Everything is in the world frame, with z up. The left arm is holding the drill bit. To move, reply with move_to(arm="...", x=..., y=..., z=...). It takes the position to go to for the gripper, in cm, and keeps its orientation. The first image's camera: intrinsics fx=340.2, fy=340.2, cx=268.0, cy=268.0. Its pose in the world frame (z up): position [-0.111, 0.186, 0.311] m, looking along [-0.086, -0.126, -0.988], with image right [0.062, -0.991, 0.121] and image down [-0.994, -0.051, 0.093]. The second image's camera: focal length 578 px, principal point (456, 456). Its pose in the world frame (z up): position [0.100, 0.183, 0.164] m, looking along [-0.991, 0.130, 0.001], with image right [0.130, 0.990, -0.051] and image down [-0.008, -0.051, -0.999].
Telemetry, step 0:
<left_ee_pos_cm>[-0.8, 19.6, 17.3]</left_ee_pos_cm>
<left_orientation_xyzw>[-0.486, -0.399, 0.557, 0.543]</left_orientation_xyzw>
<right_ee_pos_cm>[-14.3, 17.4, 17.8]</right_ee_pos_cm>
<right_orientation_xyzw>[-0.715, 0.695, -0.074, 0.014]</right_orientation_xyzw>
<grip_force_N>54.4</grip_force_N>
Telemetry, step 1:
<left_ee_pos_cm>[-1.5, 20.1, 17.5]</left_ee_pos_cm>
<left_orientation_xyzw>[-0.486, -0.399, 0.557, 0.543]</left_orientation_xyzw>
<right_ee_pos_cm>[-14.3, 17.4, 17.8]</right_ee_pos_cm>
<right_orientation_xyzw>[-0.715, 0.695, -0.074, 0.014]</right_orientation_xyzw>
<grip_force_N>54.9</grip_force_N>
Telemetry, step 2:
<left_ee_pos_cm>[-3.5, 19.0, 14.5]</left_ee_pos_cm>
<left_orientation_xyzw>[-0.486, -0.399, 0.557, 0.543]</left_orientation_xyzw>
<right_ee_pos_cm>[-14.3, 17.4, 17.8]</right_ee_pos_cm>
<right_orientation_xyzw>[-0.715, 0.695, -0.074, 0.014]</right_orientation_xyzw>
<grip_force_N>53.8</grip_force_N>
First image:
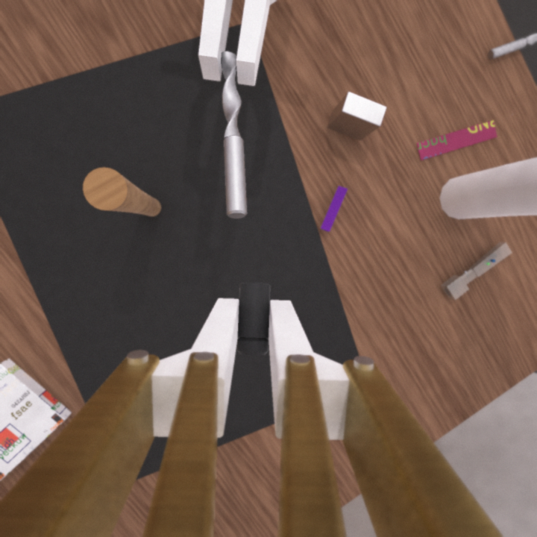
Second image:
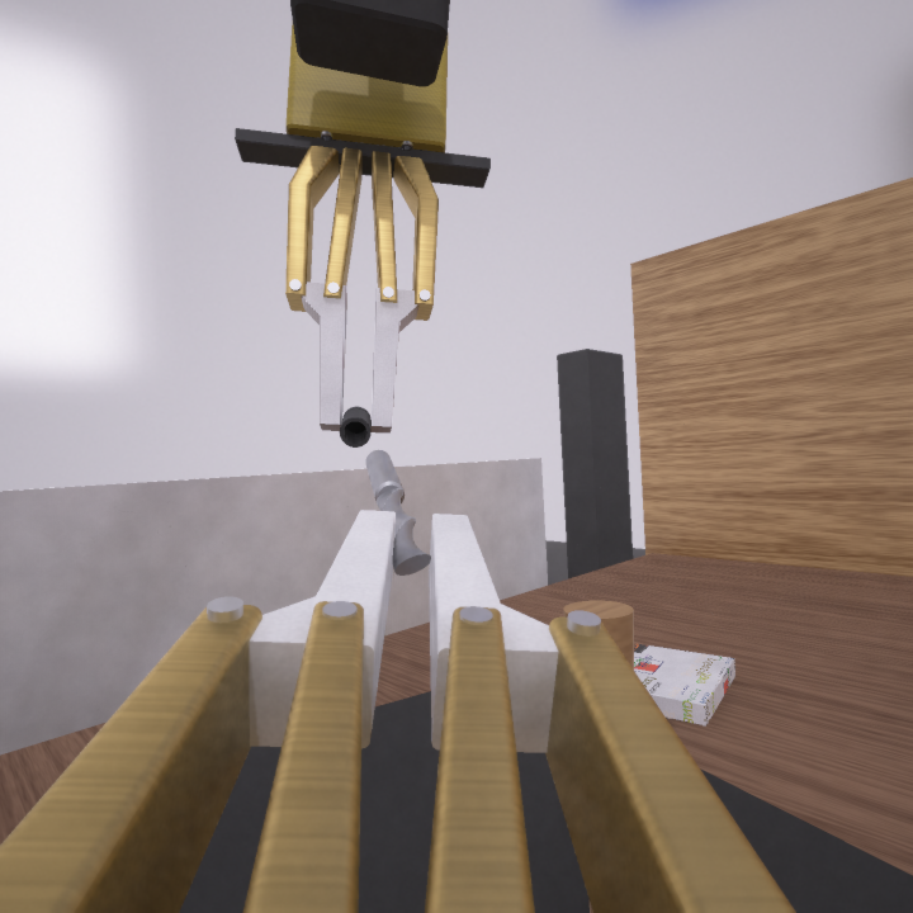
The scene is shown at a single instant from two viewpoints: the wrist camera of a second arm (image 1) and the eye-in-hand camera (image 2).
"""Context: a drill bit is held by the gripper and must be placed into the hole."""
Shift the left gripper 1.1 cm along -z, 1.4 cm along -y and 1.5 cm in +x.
move_to(arm="left", x=-2.0, y=17.6, z=13.4)
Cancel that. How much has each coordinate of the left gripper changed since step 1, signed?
[-2.0, -1.1, -3.0]
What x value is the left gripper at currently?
-3.5
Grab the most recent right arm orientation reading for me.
[-0.715, 0.695, -0.074, 0.014]
